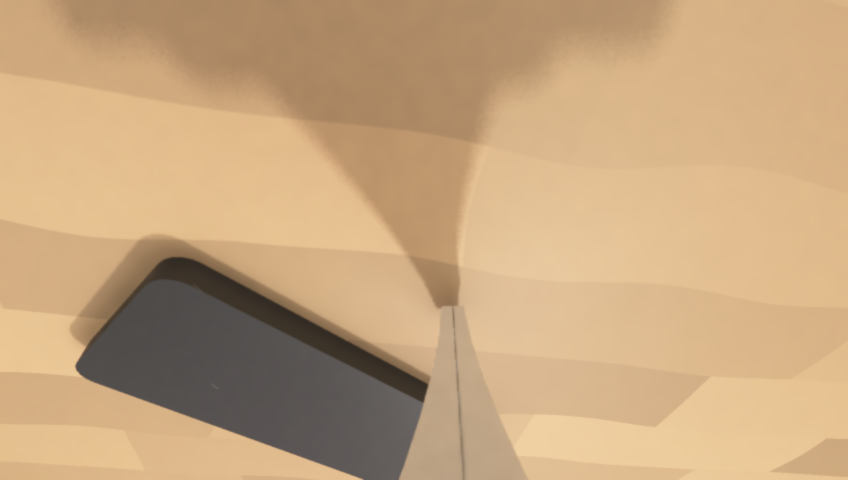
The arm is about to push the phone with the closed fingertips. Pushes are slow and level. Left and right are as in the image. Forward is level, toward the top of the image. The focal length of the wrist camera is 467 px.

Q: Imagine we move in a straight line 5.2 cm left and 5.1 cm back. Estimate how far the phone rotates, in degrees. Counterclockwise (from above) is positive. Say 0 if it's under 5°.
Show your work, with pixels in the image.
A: The push goes from (451, 316) to (314, 397).
In the image, it goes mostly left.
The center of mass is at (310, 400).
The push's line passes through the center of mass.
Pushing left, through the center of mass, slides it with almost no turn.
Answer: 0

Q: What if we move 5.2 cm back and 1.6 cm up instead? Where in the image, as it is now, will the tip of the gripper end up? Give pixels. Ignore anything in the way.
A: (448, 438)

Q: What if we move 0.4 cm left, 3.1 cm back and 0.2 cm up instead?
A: (438, 372)

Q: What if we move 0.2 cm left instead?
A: (446, 316)

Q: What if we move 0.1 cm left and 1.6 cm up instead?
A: (450, 360)
